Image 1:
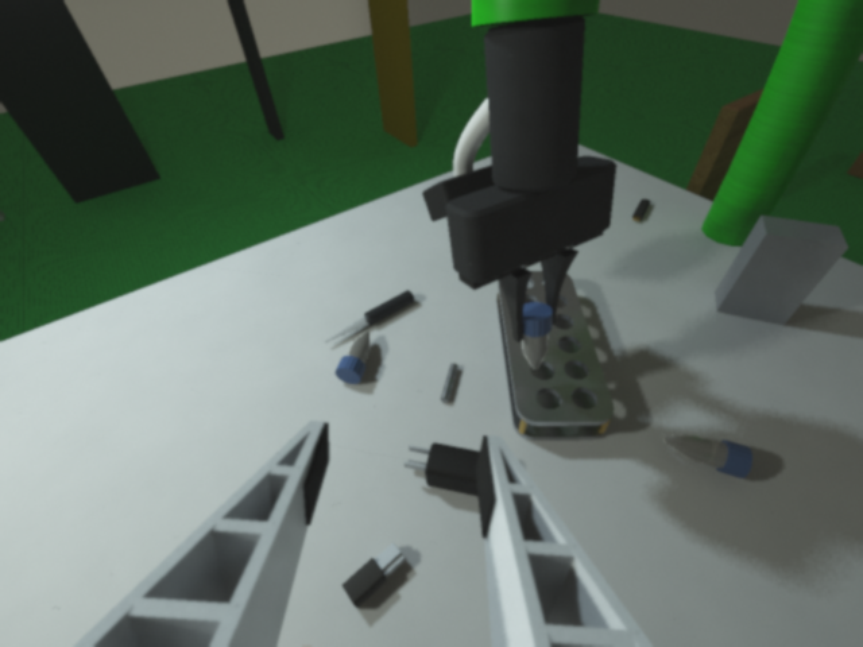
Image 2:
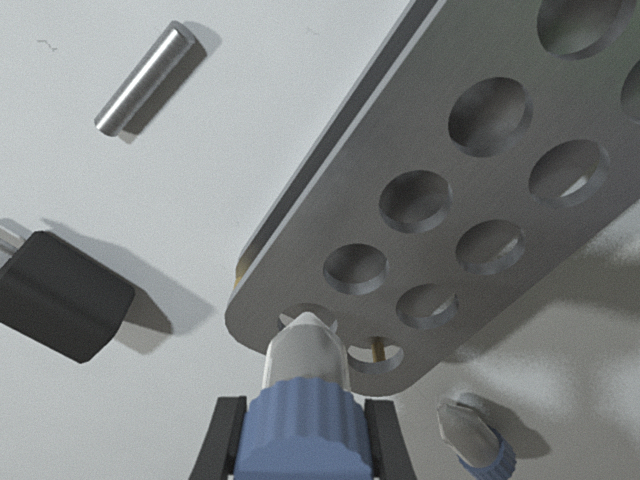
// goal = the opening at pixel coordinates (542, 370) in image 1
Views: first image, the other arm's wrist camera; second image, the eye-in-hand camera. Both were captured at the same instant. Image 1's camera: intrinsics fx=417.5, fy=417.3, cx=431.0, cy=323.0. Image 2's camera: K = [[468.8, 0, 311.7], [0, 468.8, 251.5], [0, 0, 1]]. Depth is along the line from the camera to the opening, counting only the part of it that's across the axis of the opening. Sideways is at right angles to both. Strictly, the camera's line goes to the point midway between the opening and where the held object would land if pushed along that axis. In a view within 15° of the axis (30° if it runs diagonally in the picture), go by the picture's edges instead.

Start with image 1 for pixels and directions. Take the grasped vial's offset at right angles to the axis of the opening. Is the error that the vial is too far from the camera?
No
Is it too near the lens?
Yes
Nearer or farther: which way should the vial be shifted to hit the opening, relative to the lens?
Farther
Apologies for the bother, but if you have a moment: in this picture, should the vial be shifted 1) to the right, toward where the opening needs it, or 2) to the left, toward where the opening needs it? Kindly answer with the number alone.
1
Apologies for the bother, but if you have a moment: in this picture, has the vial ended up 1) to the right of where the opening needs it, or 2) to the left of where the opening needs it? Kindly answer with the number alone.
2
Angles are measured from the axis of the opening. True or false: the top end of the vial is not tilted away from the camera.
False
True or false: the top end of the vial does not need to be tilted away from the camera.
True
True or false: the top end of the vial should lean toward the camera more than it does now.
True
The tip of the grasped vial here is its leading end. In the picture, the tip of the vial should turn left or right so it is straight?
left
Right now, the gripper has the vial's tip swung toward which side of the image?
Right
